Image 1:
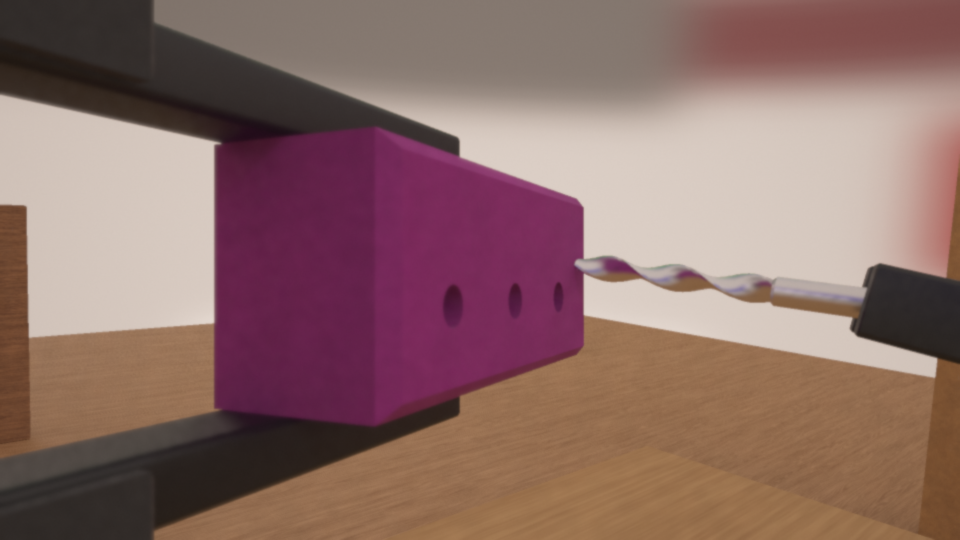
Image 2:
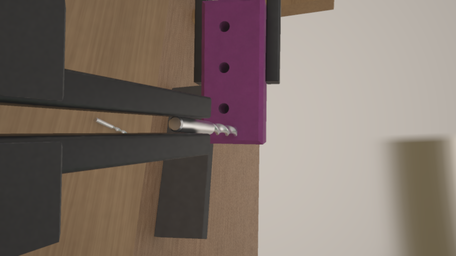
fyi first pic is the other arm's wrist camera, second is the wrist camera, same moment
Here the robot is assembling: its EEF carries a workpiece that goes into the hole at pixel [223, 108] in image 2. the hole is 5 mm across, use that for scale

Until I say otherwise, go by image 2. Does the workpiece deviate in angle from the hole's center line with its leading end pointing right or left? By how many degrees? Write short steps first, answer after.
Leading end at (235, 131)
50 mm back along its center line: (188, 125)
If it were straight, that would be at (208, 135)
The difference has a component of 21.0 px left
At about 3.1 px/mm, that's 21.0 / 3.1 = 6.8 mm
Its tail end leans asin(6.8 / 50) = 8° that way, so its leading end points right
Final answer: right, 8 degrees
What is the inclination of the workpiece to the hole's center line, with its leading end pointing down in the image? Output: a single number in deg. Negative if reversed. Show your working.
Leading end at (235, 131)
50 mm back along its center line: (188, 125)
If it were straight, that would be at (208, 135)
The difference has a component of 9.9 px up in the image
At about 3.2 px/mm, that's 9.9 / 3.2 = 3.1 mm
Its tail end leans asin(3.1 / 50) = 4° that way, so its leading end points down in the image
Final answer: +4
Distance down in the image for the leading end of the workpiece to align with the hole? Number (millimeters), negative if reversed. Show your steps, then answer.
Leading end at (235, 131), hole at (223, 108)
Gap along the axis ≈ 0.3 mm
Pushed straight in, it lands at (235, 131)
Its miss has a component of 23.1 px down in the image
Scale that way ≈ 2.15 px/mm
Offset = 23.1 / 2.15 = 10.7 mm
Final answer: -10.7
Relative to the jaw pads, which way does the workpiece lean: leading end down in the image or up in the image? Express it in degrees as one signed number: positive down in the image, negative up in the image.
+2
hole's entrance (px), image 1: (558, 297)
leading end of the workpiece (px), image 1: (579, 264)
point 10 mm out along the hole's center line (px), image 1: (618, 298)
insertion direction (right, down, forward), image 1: [-0.91, 0.00, 0.42]
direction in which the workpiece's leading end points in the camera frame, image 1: [-0.87, -0.14, 0.47]
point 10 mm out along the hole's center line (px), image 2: (219, 107)
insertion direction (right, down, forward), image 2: [0.18, -0.02, 0.98]
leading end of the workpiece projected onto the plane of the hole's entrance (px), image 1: (577, 264)
